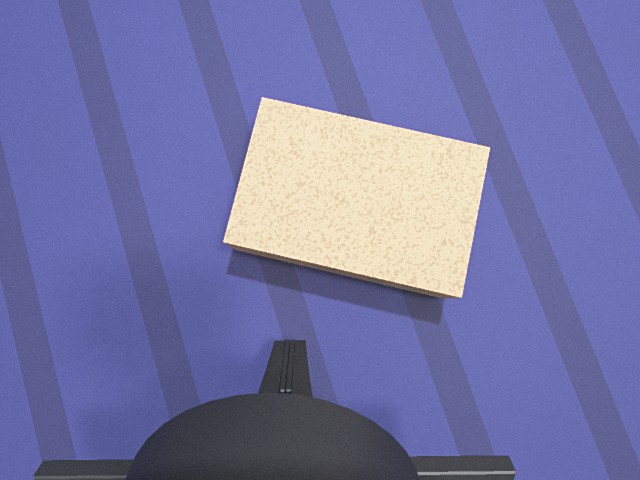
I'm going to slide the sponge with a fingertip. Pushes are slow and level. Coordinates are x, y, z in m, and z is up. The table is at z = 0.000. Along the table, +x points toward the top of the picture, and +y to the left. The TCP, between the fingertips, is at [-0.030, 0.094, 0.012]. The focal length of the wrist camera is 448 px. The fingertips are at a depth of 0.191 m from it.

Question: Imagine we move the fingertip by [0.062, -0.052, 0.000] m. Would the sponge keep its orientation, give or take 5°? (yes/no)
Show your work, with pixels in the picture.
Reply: The push goes from [290, 345] to [409, 202].
In the picture, it goes mostly up.
The center of mass is at [355, 201].
The push's line passes right of the center of mass.
Pushing up, right of the center of mass, turns it counterclockwise.
Answer: no

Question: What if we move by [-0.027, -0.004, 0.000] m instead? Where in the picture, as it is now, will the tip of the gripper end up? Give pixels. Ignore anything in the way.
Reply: [300, 412]
